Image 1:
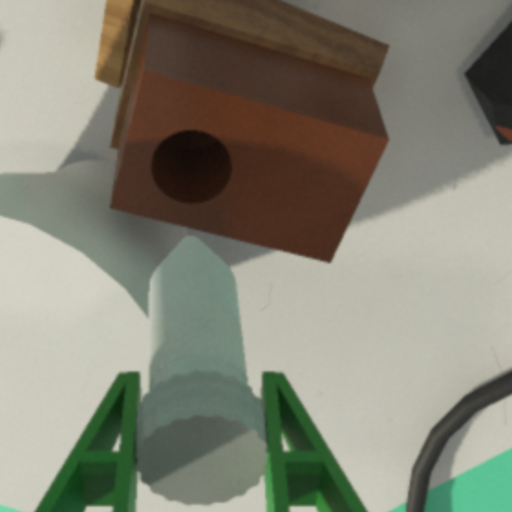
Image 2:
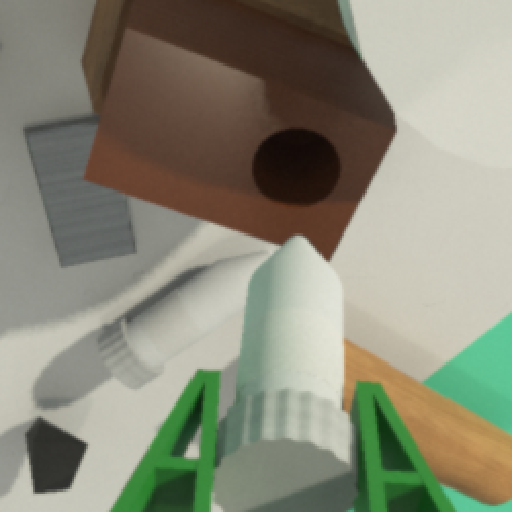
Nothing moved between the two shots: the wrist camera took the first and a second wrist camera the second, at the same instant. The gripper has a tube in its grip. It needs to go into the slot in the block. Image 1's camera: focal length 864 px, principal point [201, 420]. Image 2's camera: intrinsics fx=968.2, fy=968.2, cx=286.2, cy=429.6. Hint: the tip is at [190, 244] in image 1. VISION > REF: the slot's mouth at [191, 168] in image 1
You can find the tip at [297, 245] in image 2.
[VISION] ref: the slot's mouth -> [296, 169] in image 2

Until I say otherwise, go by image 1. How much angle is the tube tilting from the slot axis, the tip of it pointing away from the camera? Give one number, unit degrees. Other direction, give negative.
+0.1
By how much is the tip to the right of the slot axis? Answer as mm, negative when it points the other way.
+0.1
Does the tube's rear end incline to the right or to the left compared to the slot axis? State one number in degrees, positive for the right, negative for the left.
+2.2
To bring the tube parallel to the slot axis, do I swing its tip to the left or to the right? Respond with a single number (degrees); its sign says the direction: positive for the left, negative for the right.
-2.2
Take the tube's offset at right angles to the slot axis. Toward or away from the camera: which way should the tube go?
Toward the camera
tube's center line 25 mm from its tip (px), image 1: [195, 331]
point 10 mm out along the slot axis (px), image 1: [191, 193]
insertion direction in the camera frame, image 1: [0.00, -0.71, 0.71]
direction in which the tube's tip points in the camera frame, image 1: [-0.04, -0.71, 0.71]
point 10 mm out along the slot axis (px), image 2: [296, 198]
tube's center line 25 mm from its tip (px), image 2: [292, 343]
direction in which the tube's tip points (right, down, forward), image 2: [0.04, -0.70, 0.71]
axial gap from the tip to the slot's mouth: 25.8 mm
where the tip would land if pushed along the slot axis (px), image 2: [296, 164]
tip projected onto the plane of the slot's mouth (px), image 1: [191, 172]
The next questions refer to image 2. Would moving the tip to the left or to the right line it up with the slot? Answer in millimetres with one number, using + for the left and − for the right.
+0.1
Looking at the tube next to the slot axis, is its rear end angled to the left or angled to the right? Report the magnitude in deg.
2.2° left
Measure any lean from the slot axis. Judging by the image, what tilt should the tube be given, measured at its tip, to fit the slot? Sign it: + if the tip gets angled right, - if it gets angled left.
-2.2°
